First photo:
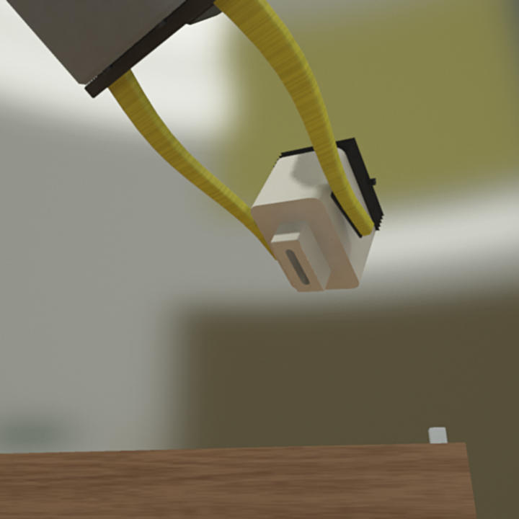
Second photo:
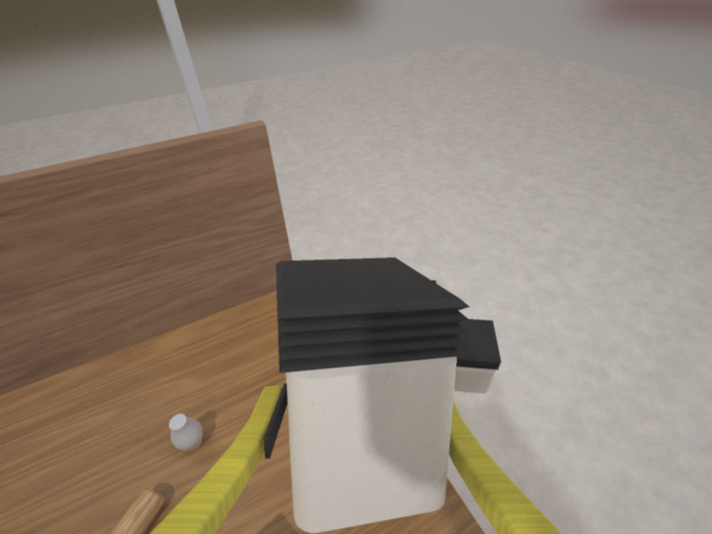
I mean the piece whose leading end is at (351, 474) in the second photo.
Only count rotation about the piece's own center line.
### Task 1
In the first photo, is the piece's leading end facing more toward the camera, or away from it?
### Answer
toward

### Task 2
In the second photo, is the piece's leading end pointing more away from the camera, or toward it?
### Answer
away

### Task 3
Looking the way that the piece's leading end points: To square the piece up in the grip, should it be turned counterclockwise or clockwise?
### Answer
clockwise

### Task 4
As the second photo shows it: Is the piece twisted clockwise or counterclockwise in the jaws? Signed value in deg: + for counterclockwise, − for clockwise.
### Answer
+12

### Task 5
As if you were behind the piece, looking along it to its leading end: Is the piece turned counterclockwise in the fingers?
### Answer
yes
